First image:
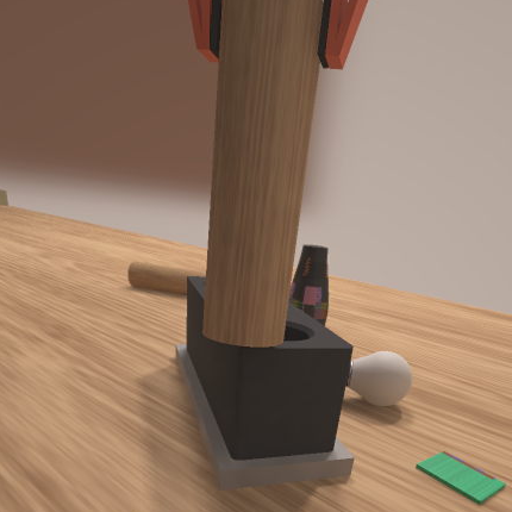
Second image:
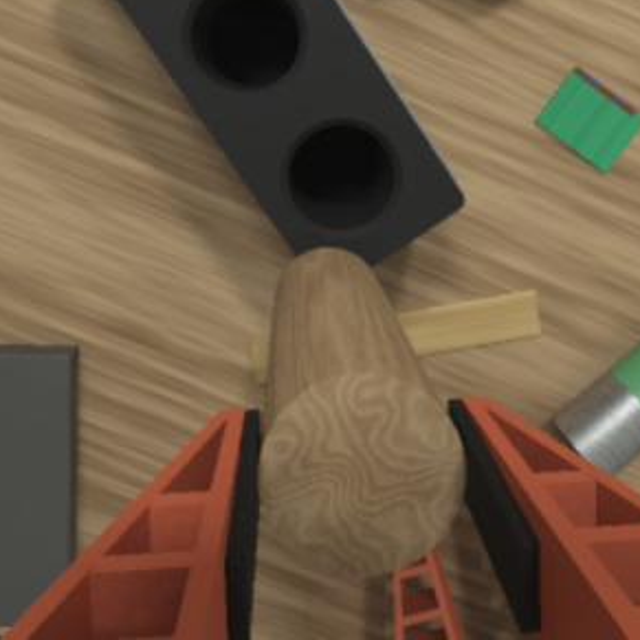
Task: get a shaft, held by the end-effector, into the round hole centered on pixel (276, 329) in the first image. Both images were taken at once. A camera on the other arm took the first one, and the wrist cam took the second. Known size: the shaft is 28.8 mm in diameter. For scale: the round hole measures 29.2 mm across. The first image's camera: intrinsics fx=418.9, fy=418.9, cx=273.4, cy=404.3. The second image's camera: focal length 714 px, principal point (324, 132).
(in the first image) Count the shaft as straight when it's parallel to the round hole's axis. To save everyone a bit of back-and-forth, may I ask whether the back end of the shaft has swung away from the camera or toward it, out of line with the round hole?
Away
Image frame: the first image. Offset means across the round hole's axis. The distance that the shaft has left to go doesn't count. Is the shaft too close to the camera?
Yes.
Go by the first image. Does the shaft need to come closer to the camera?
No.
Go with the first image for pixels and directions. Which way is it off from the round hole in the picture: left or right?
Left
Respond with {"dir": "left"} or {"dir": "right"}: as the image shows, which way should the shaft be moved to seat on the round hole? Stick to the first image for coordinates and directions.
{"dir": "right"}
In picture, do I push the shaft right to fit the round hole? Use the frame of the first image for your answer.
Yes
